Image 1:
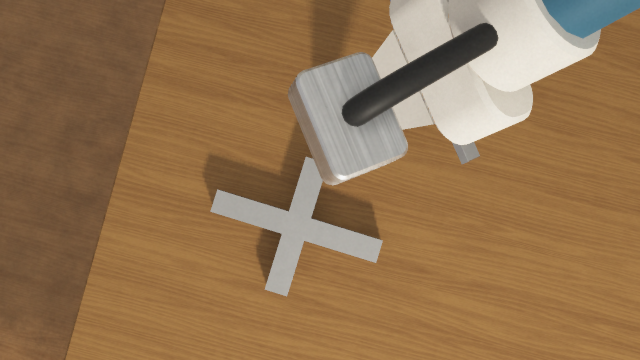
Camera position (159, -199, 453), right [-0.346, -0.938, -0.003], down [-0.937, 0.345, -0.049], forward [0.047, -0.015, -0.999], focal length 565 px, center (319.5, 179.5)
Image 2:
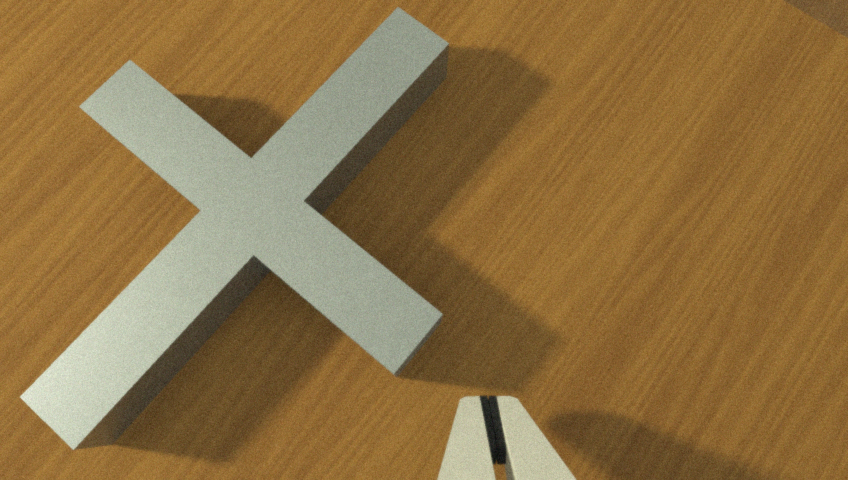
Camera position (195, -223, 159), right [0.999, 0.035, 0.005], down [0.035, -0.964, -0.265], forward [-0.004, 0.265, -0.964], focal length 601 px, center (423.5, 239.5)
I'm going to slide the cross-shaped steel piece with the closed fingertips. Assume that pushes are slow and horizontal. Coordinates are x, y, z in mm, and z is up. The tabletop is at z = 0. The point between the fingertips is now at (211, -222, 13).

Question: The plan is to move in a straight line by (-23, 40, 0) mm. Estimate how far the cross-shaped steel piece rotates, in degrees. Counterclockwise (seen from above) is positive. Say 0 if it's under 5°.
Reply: 15
